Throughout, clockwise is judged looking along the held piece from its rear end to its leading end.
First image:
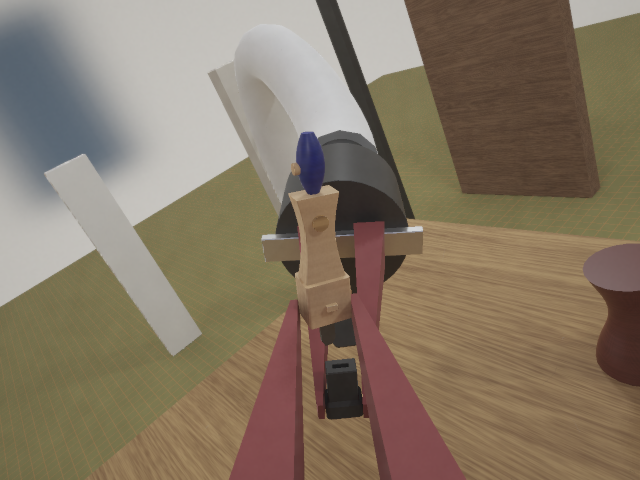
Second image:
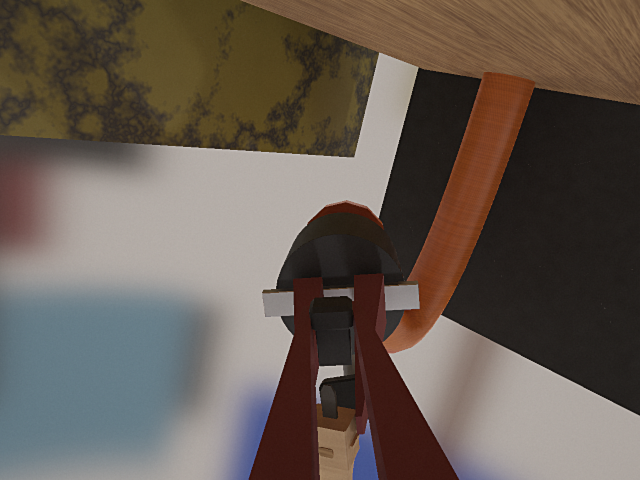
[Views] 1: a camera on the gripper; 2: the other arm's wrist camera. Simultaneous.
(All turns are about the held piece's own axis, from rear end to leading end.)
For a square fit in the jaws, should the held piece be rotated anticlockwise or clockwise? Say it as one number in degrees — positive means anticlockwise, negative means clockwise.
-18.6

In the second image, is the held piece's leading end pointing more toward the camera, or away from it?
Toward
